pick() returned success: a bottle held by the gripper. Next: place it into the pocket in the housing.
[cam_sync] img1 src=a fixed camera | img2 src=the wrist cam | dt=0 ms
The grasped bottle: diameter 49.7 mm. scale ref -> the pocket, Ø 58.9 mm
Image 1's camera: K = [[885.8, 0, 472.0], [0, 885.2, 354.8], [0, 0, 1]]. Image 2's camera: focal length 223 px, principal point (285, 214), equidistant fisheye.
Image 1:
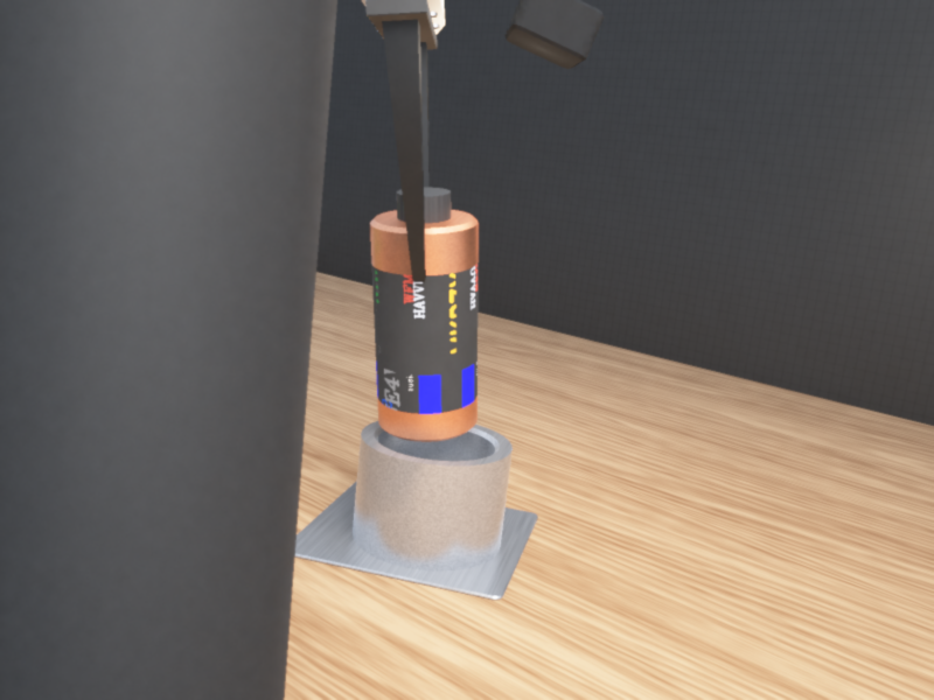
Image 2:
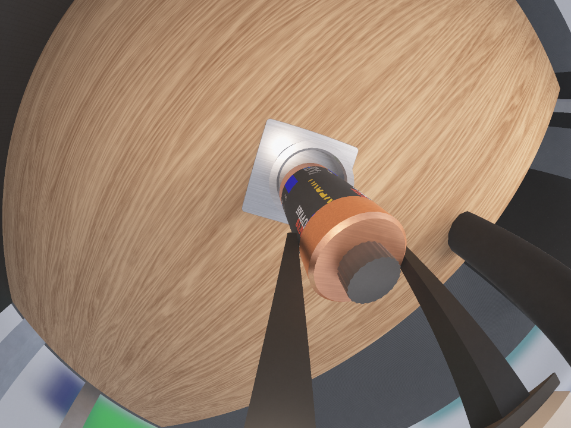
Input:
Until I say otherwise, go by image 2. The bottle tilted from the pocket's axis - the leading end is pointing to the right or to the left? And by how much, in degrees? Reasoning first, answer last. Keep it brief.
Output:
Leading end at (308, 191)
50 mm back along its center line: (326, 215)
If it were straight, that would be at (317, 207)
The difference has a component of 10.1 px to the right
At about 1.55 px/mm, that's 10.1 / 1.55 = 6.5 mm
Its tail end leans asin(6.5 / 50) = 7° that way, so its leading end points to the left
Answer: Left, 7 degrees
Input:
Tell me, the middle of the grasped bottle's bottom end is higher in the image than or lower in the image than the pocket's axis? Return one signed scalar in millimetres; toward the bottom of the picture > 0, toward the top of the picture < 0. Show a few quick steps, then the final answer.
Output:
Leading end at (308, 191), pocket at (312, 183)
Gap along the axis ≈ 7.2 mm
Pushed straight in, it lands at (307, 189)
Its miss has a component of 5.7 px toward the bottom of the picture
Scale that way ≈ 1.13 px/mm
Offset = 5.7 / 1.13 = 5.0 mm
Answer: +5.0
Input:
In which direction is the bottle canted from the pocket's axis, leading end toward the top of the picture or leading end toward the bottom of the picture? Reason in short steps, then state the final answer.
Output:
Leading end at (308, 191)
50 mm back along its center line: (326, 215)
If it were straight, that would be at (317, 207)
The difference has a component of 8.8 px toward the bottom of the picture
At about 1.52 px/mm, that's 8.8 / 1.52 = 5.8 mm
Its tail end leans asin(5.8 / 50) = 7° that way, so its leading end points toward the top of the picture
Answer: Up
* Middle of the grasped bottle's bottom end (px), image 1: (428, 421)
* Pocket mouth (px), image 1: (437, 439)
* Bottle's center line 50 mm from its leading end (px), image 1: (426, 327)
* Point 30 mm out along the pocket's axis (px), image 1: (443, 381)
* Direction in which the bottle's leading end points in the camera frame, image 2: [-0.15, -0.40, 0.90]
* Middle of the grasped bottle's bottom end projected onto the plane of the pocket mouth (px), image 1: (426, 435)
